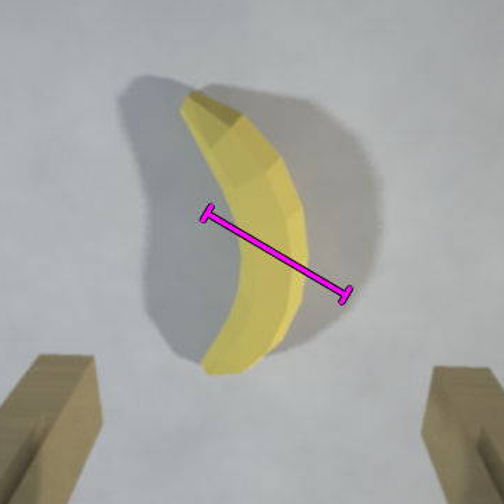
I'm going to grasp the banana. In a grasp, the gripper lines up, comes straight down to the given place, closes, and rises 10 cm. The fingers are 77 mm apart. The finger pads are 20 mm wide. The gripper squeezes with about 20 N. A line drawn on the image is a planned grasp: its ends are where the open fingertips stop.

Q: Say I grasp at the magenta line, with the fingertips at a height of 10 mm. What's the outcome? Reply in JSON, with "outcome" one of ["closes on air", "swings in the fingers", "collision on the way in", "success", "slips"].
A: {"outcome": "success"}
